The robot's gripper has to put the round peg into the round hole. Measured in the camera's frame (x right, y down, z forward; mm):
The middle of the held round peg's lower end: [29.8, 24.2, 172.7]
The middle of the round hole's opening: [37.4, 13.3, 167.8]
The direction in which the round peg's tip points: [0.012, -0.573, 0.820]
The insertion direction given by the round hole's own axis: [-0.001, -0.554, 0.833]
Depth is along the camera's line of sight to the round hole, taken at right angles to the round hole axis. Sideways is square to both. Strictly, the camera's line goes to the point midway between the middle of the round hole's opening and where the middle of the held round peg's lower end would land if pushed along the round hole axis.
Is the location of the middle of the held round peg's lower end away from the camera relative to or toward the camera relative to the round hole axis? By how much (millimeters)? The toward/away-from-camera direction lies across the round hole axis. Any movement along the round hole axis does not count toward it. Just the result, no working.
Away, 9.0 mm
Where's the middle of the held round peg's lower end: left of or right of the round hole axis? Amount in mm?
Left, 10.7 mm
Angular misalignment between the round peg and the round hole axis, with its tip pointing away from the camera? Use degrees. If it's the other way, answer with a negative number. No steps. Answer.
-1
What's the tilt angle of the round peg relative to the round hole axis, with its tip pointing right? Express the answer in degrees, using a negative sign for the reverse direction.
1
